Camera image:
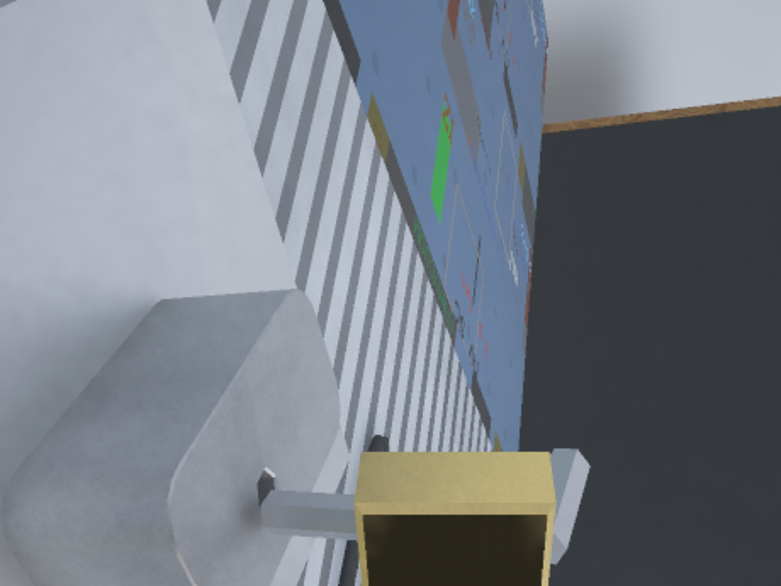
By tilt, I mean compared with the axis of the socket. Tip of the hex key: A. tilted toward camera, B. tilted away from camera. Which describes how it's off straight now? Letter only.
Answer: B
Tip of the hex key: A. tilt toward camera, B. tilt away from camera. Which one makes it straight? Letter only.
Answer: A
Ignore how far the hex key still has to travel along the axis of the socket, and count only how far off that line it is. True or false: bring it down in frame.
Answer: False
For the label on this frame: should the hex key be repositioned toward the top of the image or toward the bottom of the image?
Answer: Top
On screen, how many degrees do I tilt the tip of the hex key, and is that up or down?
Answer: 4°, down
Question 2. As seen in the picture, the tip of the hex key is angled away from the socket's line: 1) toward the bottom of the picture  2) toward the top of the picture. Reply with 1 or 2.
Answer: 2
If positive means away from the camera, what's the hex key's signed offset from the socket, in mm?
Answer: -3.5 mm
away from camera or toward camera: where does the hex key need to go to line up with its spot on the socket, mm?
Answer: away from camera, 3.5 mm
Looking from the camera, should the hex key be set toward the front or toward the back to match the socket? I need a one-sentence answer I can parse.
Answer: It should be set toward the back.
